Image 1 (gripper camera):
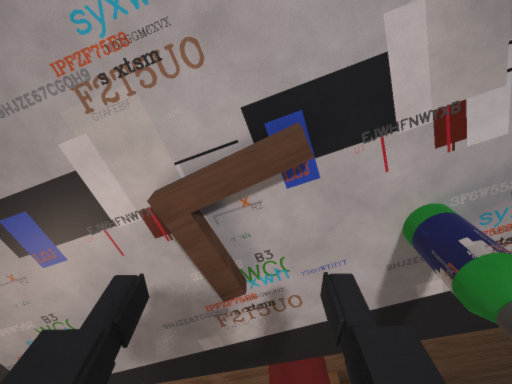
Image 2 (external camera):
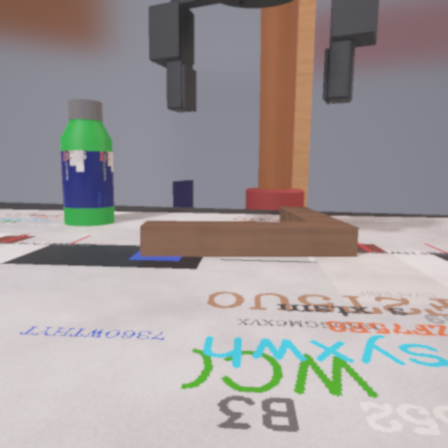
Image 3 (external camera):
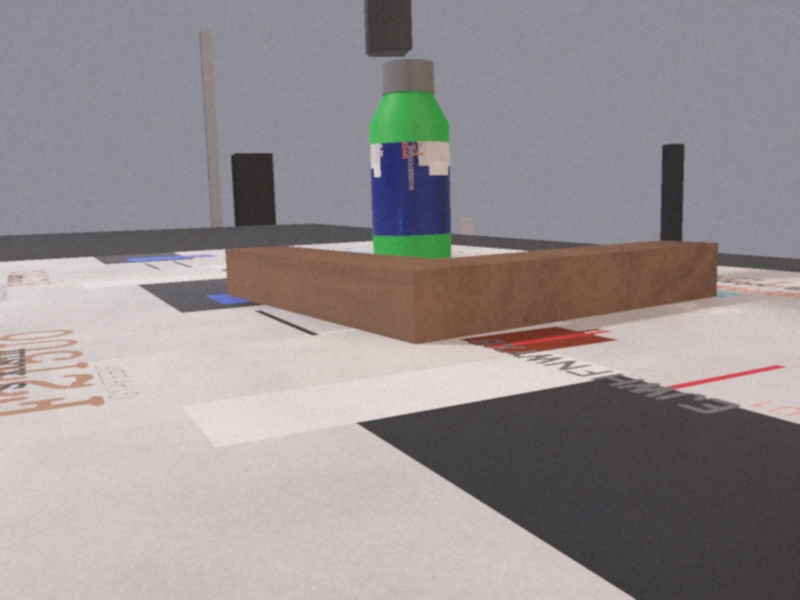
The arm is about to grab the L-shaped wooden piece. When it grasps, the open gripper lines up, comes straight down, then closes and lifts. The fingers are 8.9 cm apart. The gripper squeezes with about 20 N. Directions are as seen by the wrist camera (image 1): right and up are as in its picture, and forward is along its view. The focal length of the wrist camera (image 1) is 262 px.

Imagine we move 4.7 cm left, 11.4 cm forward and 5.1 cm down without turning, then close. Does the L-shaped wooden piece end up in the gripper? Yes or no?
No

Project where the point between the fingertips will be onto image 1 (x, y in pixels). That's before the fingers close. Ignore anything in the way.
(194, 295)
